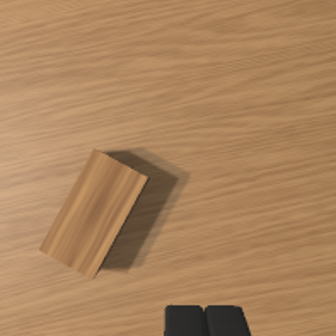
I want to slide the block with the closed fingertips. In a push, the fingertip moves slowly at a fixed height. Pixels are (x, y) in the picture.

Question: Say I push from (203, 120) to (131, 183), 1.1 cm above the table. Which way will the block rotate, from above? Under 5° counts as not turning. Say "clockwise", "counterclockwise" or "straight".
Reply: straight
